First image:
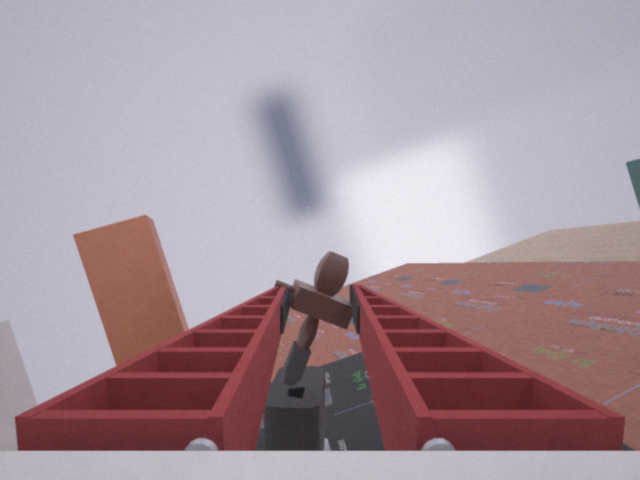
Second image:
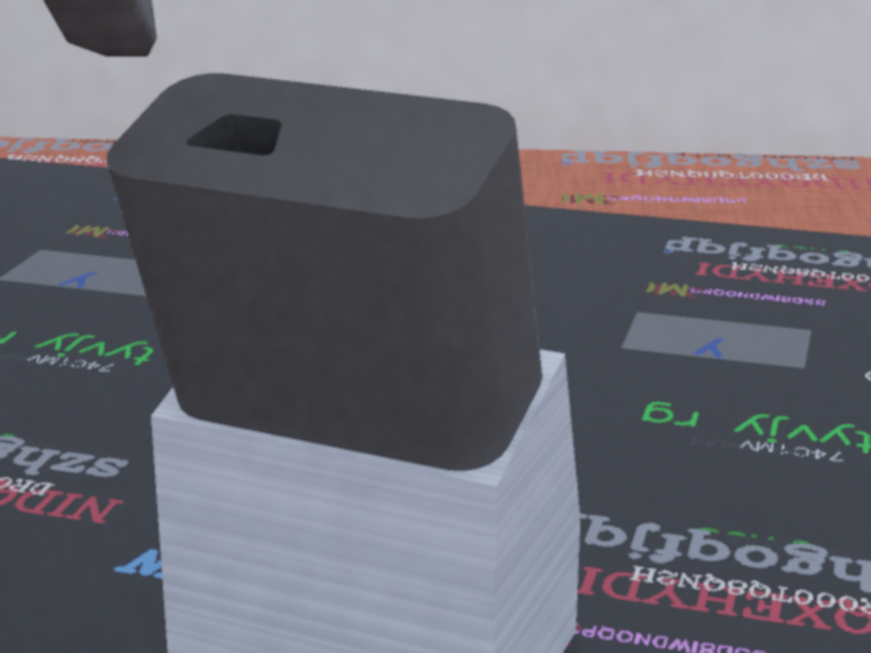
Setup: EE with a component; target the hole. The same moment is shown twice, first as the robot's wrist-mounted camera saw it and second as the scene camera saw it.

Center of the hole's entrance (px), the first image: (295, 392)
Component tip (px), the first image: (287, 382)
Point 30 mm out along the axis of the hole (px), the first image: (295, 332)
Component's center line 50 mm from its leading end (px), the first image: (327, 281)
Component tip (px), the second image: (129, 45)
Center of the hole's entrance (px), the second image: (240, 133)
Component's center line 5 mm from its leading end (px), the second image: (117, 21)
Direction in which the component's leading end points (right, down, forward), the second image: [0.16, 0.47, 0.87]
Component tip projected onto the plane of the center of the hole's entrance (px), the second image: (147, 114)
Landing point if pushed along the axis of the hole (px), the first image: (287, 406)

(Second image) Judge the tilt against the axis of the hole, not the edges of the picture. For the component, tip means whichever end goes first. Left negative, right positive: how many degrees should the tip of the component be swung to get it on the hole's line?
-8°

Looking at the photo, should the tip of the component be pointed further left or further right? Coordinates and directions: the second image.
It should be pointed further left.

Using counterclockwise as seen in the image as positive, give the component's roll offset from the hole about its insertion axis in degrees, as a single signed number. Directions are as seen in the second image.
12

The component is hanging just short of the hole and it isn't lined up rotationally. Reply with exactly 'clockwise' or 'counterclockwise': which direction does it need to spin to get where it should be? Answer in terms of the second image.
clockwise

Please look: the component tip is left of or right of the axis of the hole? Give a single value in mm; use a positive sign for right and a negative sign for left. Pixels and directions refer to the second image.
-12

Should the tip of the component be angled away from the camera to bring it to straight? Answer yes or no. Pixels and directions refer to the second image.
no

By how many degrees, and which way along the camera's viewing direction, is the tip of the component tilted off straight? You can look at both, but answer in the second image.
20° away from the camera

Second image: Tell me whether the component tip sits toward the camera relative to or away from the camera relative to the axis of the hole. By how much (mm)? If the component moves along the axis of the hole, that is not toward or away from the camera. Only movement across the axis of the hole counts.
Away, 11 mm

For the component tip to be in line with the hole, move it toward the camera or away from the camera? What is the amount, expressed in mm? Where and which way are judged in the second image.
Toward, 11 mm
